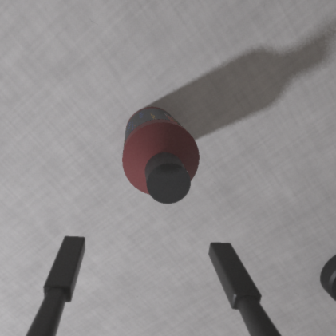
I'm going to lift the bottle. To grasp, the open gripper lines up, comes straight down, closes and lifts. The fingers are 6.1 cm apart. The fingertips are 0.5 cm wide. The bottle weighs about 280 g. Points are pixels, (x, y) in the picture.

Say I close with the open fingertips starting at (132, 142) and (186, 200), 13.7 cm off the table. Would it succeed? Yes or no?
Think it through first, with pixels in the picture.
Way in: clear.
The fingers overlap it by 2.5 cm from their tips.
Width at the pads: 2.7 cm
Once gripped, the pads press on it head-on.
Weight: about 280 g
Center of mass: (155, 146), 0.3 cm horizontally from the middle of where it's gripped
The pads can hold that.
Answer: Yes
